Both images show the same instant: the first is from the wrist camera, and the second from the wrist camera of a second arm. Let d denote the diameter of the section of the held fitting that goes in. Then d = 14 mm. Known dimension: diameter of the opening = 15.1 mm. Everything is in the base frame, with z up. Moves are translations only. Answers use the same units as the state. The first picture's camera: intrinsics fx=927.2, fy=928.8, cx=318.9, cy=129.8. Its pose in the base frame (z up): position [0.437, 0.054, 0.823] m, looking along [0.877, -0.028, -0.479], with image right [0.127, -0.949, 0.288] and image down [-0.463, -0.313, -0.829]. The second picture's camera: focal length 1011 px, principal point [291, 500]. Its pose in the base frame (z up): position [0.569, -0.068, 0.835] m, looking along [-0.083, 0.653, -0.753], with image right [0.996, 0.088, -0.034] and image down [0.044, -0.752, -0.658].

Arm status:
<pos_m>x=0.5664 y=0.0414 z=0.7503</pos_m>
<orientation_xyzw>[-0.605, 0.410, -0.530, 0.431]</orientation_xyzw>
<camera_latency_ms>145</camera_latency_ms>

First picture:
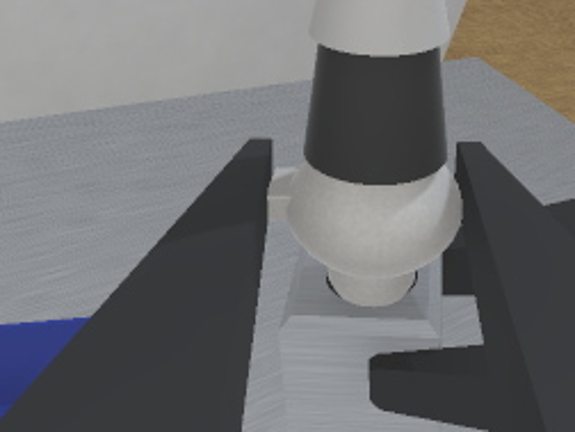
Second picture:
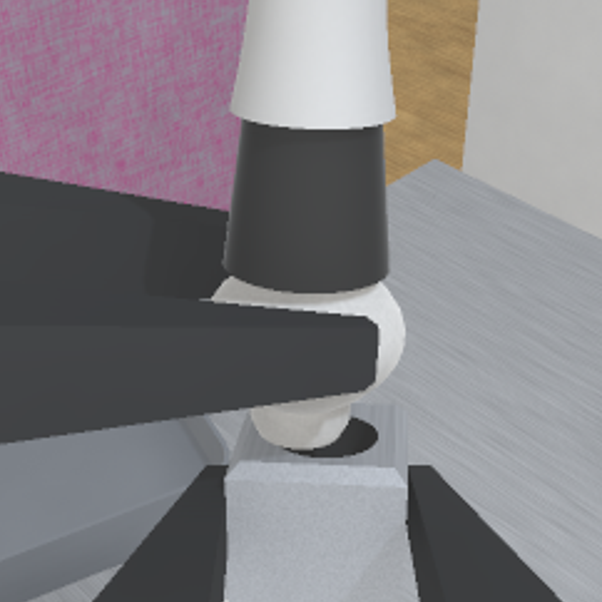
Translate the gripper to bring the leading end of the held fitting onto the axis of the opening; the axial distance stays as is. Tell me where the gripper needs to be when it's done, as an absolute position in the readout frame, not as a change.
x=0.5701 y=0.0416 z=0.7502
